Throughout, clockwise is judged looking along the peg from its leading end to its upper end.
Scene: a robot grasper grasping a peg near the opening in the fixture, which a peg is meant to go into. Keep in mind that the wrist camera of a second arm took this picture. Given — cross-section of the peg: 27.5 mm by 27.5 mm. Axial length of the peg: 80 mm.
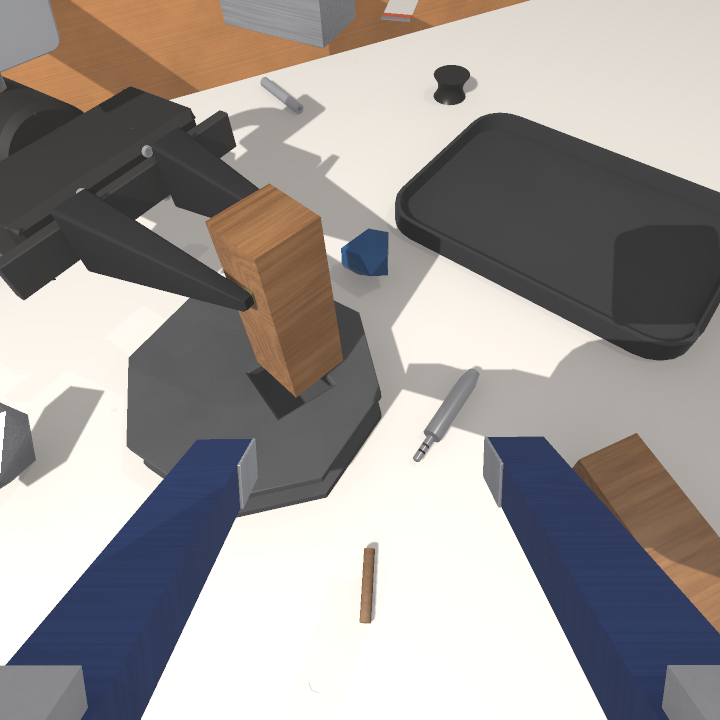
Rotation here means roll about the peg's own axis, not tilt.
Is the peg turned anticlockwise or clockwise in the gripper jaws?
Anticlockwise
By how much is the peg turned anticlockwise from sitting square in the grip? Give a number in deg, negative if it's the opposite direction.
10.5
